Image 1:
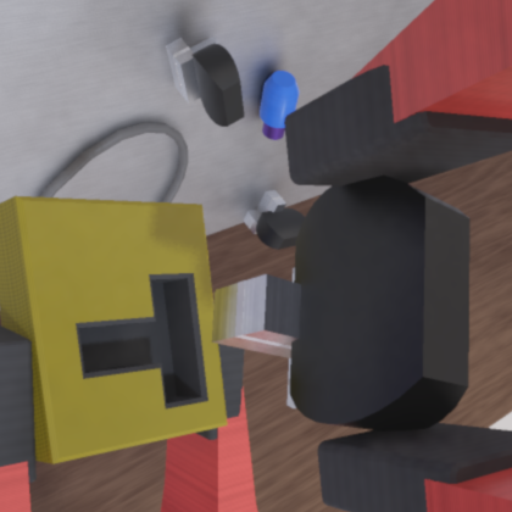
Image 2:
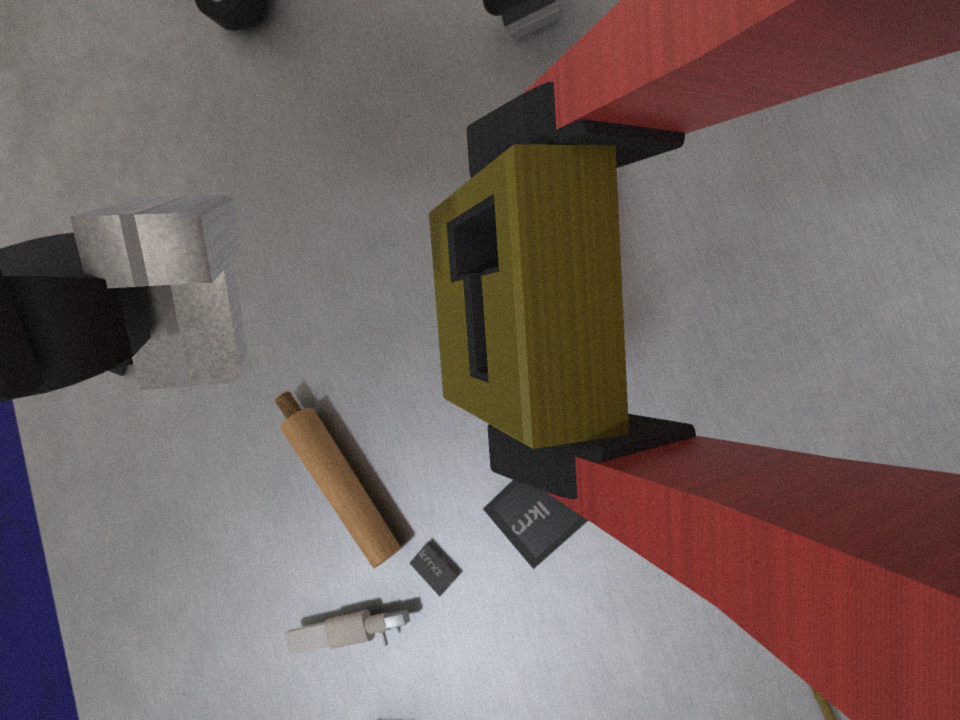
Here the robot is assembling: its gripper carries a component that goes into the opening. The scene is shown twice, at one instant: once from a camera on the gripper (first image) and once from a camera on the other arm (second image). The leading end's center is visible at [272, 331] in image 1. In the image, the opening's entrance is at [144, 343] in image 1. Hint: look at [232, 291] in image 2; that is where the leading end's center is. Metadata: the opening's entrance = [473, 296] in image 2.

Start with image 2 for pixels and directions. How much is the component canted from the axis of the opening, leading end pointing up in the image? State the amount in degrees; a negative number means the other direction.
0.0
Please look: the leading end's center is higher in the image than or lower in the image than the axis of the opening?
Higher
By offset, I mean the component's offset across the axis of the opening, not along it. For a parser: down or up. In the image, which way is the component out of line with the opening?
up
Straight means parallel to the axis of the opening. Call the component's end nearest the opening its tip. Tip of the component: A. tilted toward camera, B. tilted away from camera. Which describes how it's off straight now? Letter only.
A
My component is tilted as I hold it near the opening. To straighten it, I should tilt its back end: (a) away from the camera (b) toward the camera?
b
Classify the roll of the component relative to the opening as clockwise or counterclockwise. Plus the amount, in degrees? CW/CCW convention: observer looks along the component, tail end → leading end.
Clockwise, 15.5°
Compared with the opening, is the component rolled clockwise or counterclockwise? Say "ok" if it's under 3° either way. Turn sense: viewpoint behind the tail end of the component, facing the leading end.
Clockwise
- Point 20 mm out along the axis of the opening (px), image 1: [200, 339]
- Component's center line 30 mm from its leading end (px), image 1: [408, 301]
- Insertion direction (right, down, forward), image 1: [-0.70, -0.01, 0.71]
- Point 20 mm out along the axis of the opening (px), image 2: [351, 304]
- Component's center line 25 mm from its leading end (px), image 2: [43, 302]
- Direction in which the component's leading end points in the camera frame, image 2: [0.98, -0.09, 0.20]
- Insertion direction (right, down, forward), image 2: [0.95, -0.10, 0.29]
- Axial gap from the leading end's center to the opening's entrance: 37.0 mm
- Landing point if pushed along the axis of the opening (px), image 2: [471, 277]
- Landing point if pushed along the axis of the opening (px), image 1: [157, 340]
